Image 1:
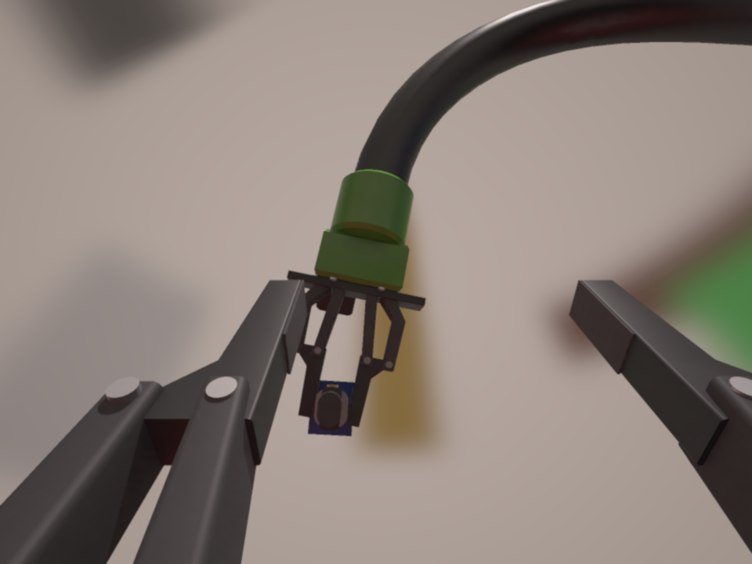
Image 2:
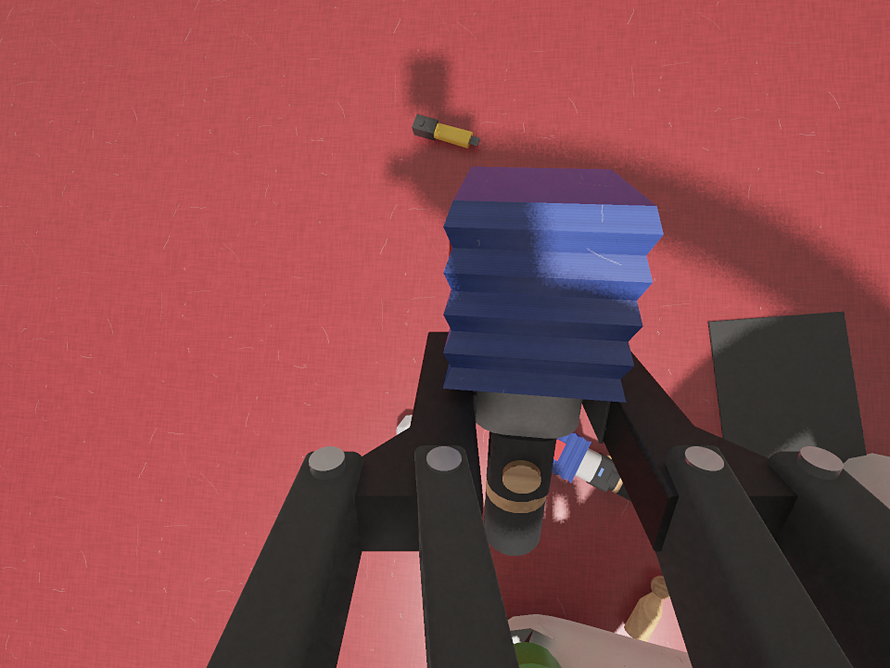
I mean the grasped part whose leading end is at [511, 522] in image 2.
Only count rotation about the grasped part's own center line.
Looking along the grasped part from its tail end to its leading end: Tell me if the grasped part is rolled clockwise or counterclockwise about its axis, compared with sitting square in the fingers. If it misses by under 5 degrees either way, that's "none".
Clockwise

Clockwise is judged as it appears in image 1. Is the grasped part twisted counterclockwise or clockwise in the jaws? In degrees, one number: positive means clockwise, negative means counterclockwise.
-8

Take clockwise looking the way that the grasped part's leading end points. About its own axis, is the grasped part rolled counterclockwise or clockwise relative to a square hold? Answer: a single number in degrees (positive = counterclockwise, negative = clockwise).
-8

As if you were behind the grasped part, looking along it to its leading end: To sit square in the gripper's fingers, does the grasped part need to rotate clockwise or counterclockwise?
Counterclockwise
